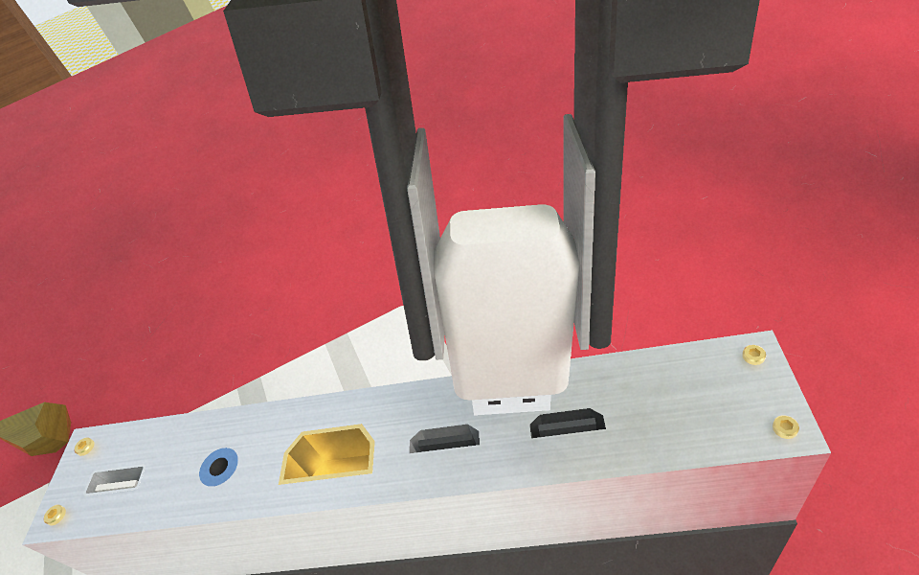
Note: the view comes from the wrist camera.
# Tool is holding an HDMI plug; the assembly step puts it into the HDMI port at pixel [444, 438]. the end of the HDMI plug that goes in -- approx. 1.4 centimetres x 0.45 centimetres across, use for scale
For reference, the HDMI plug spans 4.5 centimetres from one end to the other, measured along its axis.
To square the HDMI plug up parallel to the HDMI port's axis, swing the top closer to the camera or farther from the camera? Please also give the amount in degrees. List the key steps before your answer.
Tip at (510, 402)
30 mm back along its center line: (506, 299)
If it were straight, that would be at (481, 300)
The difference has a component of 7.0 px closer to the camera
At about 5.08 px/mm, that's 7.0 / 5.08 = 1.4 mm
Its top leans asin(1.4 / 30) = 3° that way, so its tip points farther from the camera
Answer: 3° farther
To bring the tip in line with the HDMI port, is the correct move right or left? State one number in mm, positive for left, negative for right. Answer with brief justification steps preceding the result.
Tip at (510, 402), HDMI port at (444, 438)
Gap along the axis ≈ 9.9 mm
Pushed straight in, it lands at (518, 428)
Its miss has a component of 72.7 px right
Scale that way ≈ 5.0 px/mm
Offset = 72.7 / 5.0 = 14.5 mm
Answer: 14.5
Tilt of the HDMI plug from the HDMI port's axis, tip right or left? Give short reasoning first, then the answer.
Tip at (510, 402)
30 mm back along its center line: (506, 299)
If it were straight, that would be at (481, 300)
The difference has a component of 23.3 px right
At about 6.66 px/mm, that's 23.3 / 6.66 = 3.5 mm
Its top leans asin(3.5 / 30) = 7° that way, so its tip points left
Answer: left
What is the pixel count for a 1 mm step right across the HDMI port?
5.0
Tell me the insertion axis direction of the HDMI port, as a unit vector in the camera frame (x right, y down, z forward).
[0.21, 0.65, 0.73]
